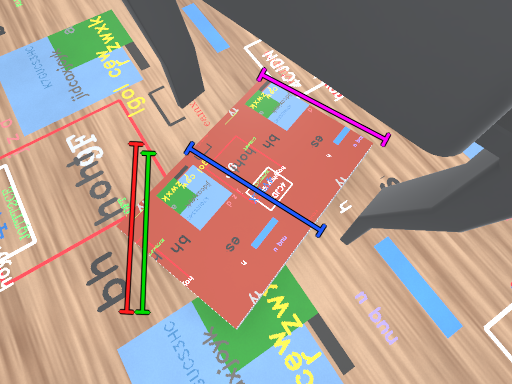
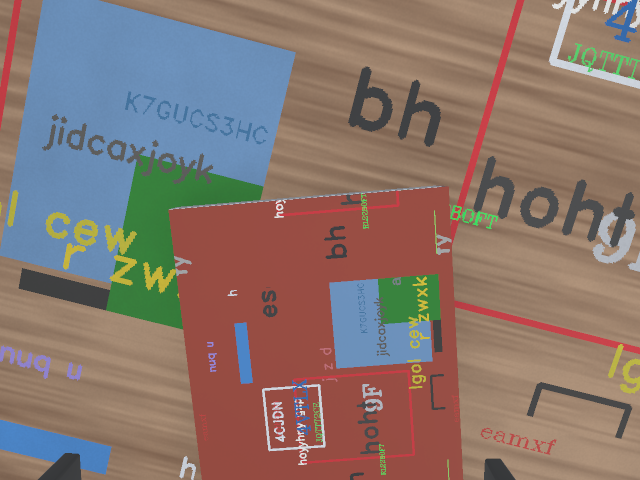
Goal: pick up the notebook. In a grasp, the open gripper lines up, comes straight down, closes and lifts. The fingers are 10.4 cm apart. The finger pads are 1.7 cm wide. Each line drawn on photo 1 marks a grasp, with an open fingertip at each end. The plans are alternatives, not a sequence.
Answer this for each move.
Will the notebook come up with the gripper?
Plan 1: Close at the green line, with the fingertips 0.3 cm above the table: No
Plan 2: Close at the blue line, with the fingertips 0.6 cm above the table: Yes
